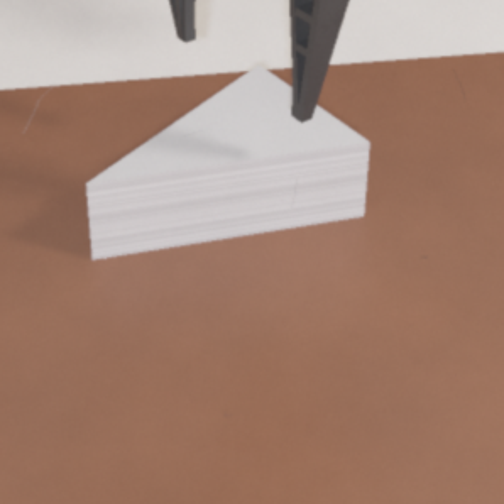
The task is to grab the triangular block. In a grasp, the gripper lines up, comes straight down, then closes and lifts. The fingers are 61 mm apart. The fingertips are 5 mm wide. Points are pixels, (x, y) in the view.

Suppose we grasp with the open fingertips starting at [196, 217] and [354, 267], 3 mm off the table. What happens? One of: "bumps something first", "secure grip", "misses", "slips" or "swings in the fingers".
bumps something first
